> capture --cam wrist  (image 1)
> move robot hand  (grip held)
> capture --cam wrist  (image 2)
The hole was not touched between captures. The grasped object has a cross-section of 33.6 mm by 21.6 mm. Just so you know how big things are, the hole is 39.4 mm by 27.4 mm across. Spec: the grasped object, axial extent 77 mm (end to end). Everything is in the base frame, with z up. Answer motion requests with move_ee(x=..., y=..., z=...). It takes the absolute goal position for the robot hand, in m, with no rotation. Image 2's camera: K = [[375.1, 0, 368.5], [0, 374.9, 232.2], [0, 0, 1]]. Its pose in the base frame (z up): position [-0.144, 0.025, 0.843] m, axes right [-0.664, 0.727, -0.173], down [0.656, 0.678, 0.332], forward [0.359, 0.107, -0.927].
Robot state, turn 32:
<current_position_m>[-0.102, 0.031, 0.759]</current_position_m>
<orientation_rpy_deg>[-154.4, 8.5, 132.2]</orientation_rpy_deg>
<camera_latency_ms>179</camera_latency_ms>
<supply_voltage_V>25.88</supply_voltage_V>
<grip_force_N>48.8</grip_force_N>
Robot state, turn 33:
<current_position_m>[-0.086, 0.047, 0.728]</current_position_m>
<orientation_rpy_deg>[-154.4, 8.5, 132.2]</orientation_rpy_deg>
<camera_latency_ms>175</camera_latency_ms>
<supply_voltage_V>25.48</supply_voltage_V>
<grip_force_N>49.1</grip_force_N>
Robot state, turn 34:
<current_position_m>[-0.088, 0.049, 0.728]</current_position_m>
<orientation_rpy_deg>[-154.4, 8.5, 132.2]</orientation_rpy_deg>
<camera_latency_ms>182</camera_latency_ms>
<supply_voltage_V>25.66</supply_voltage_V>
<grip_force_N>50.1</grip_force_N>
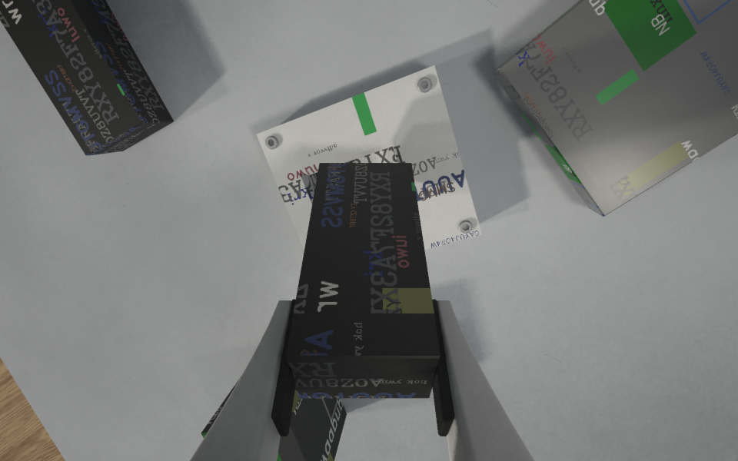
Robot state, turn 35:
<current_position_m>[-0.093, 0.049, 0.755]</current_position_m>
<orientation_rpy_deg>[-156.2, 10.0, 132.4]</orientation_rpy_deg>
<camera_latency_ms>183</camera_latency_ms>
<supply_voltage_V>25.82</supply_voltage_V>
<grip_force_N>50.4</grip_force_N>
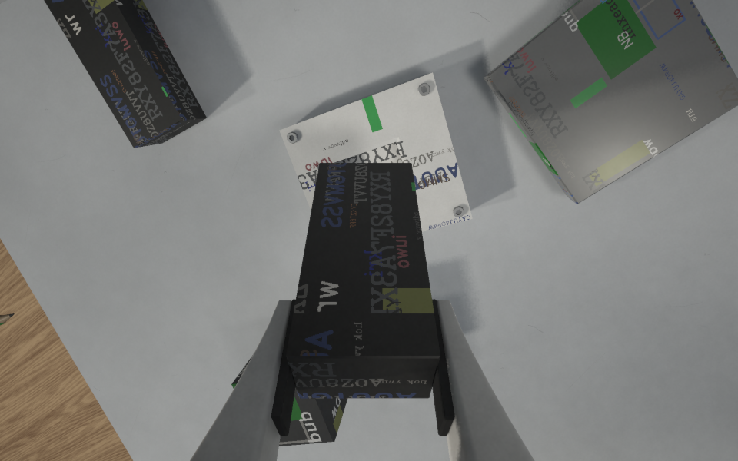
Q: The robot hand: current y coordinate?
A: 0.049 m
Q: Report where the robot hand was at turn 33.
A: [-0.086, 0.047, 0.728]
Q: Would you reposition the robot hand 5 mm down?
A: move_ee(x=-0.093, y=0.049, z=0.750)
